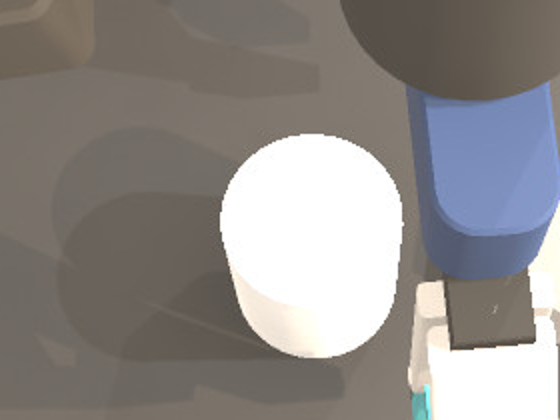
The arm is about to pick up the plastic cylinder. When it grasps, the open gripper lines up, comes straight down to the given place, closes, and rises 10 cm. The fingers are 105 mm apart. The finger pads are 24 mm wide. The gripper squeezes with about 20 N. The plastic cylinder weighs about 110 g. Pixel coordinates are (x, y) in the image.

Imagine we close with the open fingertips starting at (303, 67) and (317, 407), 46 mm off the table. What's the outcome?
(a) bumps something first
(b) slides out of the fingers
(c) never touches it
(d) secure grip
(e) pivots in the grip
d
